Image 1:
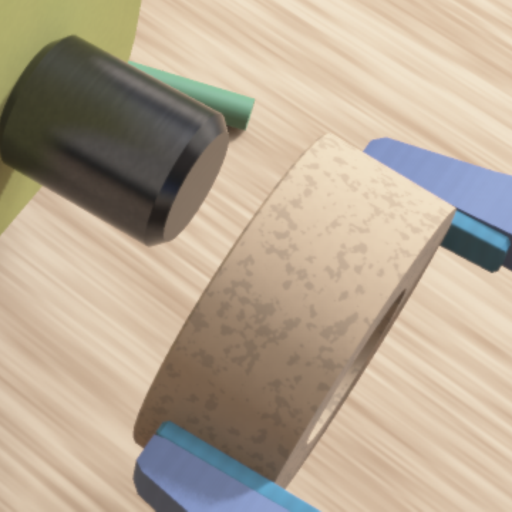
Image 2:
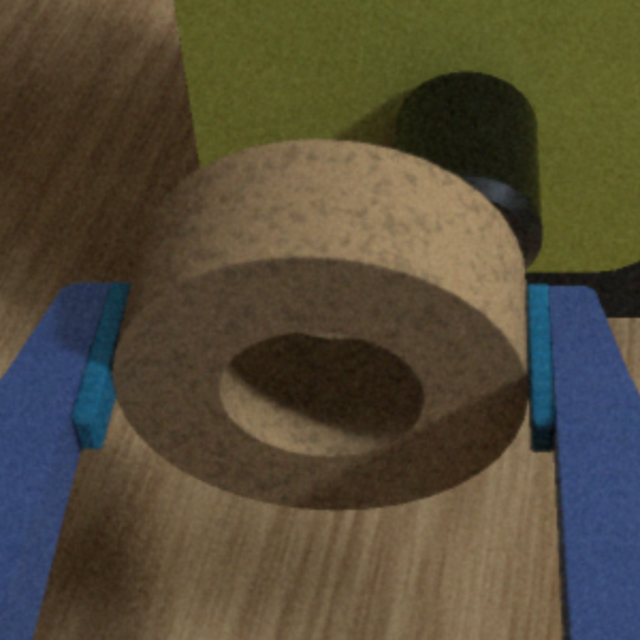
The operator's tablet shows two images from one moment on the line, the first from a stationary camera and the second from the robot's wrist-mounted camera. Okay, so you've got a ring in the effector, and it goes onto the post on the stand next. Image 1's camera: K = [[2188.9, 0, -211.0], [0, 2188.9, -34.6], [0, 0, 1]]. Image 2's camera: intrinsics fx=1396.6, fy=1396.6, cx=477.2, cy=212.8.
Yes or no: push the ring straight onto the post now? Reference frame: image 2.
No. Swing the ring's rear end 5° toward the viewer, pivoting on its leading end. Move the ring 13.2 mm to the right and 4.4 mm away from the viewer. Then slide it straight on.
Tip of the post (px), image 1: (196, 187)
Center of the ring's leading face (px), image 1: (232, 287)
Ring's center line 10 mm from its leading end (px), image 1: (317, 341)
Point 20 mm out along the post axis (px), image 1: (360, 278)
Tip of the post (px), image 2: (464, 245)
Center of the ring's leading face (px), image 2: (334, 278)
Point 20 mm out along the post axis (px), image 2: (463, 384)
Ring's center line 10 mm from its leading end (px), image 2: (326, 358)
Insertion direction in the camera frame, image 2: [0.00, -0.65, 0.76]
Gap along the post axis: 10.8 mm
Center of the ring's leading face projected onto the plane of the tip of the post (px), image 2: (342, 207)
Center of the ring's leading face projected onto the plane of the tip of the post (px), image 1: (142, 235)
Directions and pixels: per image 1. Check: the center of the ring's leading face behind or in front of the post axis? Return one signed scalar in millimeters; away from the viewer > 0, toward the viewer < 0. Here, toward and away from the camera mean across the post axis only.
-11.8
